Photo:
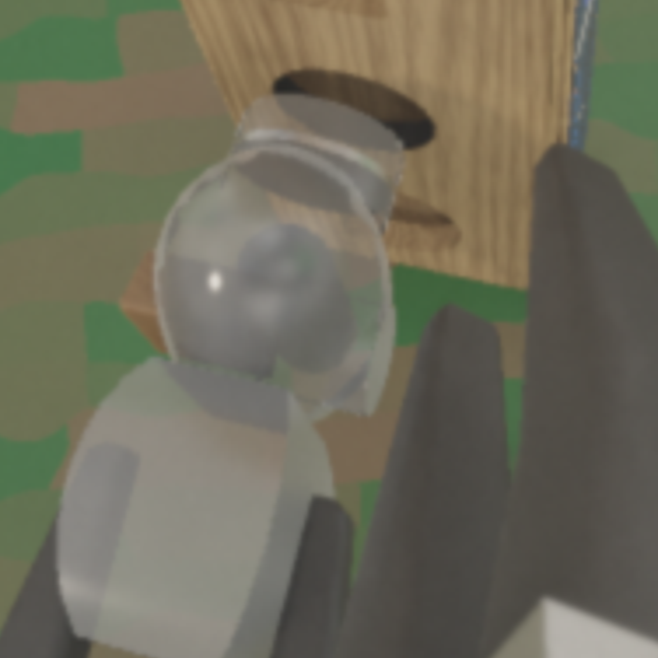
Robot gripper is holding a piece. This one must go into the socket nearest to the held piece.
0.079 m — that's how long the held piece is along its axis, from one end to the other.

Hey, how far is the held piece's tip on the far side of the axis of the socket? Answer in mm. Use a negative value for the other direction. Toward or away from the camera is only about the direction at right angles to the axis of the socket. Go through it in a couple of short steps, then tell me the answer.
Tip at [325, 133], socket at [353, 111]
Gap along the axis ≈ 4.7 mm
Pushed straight in, it lands at [334, 105]
Its miss has a component of 0.6 px closer to the camera
Scale that way ≈ 2.69 px/mm
Offset = 0.6 / 2.69 = 0.2 mm
So: -0.2
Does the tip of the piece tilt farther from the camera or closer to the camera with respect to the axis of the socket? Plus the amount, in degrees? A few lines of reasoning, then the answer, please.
If it were straight, the piece would be seen about 68° from end-on
It's seen about 68° from end-on
Its tail end leans 68 - 68 = 0°
So: 0 deg
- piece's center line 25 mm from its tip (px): [277, 290]
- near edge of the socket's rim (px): [365, 77]
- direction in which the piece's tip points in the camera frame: [0.21, -0.92, 0.32]
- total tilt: 0 deg
